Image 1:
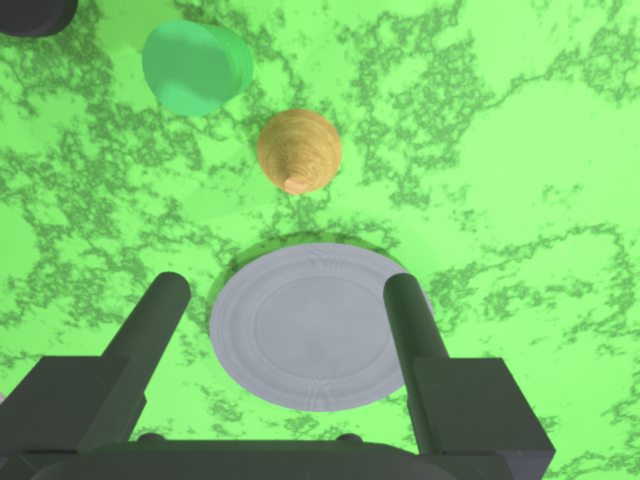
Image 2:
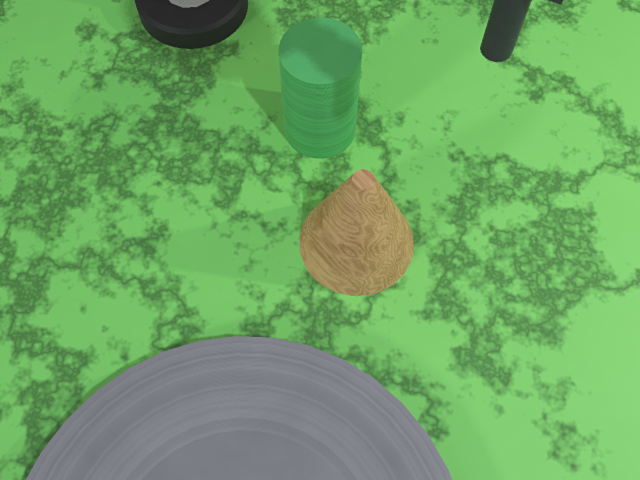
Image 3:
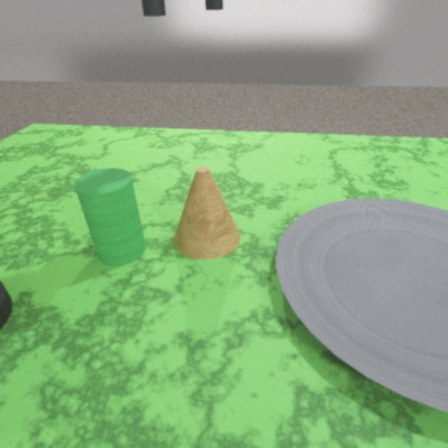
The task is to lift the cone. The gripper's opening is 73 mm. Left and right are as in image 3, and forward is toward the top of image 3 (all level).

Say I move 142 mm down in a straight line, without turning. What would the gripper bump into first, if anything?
Nothing
